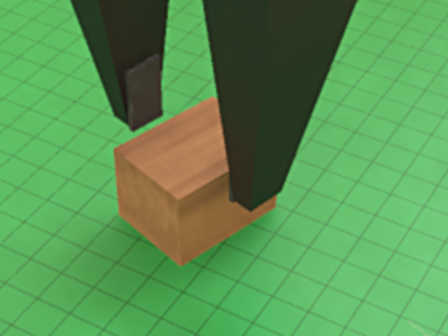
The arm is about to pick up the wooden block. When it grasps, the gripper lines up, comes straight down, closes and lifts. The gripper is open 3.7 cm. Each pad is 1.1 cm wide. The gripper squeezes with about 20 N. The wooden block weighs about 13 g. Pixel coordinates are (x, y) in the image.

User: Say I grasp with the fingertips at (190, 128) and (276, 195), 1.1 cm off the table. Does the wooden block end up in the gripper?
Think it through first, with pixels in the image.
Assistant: Way in: clear.
The fingers overlap it by 1.3 cm from their tips.
Width at the pads: 2.6 cm
Once gripped, the pads press on it head-on.
Weight: about 13 g
Center of mass: (197, 178), 1.4 cm horizontally from the middle of where it's gripped
The pads can hold that.
Answer: Yes.
